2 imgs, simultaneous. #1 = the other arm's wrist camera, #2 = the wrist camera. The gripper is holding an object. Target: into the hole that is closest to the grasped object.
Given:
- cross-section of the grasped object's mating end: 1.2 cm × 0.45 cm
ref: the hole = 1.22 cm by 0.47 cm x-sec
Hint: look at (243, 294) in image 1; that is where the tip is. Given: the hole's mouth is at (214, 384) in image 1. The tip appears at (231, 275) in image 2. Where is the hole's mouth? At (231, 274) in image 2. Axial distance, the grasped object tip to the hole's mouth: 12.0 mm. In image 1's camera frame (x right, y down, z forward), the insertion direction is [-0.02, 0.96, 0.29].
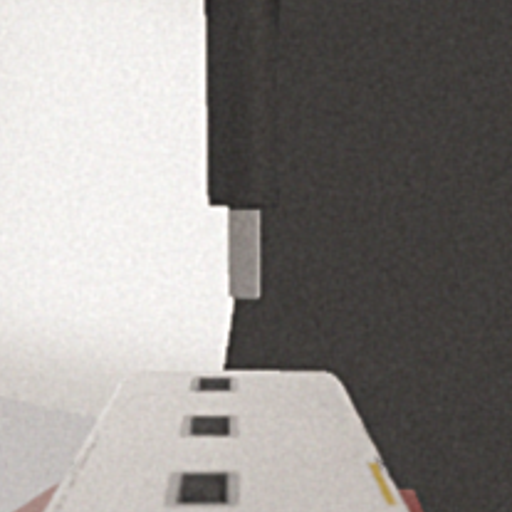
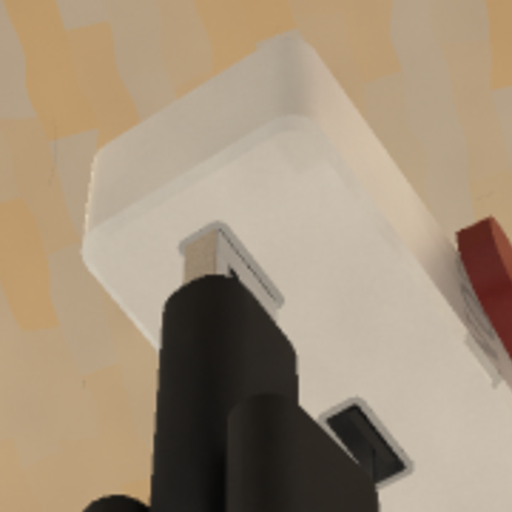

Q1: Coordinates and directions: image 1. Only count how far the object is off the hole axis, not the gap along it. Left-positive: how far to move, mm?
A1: 4.1 mm

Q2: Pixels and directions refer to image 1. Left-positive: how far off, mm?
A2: -4.1 mm

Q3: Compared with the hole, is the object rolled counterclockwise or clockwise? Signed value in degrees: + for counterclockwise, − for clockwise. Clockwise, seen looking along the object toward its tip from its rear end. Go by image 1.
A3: 0

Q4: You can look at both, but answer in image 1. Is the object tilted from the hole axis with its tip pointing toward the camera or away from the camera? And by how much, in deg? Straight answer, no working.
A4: 0°

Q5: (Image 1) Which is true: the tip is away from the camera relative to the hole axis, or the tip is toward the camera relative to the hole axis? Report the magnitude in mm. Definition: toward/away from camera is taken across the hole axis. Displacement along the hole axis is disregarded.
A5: Away, 6.1 mm

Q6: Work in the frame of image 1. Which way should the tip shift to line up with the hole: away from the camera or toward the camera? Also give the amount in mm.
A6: Toward, 6.1 mm
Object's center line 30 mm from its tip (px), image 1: (241, 70)
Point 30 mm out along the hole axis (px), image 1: (212, 161)
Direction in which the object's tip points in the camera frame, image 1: [-0.02, 0.96, 0.29]
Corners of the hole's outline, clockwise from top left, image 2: (185, 247), (218, 227), (276, 301), (243, 319)
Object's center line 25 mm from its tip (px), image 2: (229, 408)
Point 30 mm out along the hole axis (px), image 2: (231, 426)
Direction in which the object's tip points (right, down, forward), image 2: [0.02, -0.56, 0.83]
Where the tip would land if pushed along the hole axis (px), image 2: (231, 220)
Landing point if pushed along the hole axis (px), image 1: (243, 377)

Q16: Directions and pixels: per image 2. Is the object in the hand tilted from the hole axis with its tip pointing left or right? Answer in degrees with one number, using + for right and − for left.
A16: 0

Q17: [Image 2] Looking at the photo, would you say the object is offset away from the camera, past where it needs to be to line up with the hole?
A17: No

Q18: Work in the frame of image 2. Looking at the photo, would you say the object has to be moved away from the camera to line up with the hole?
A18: Yes
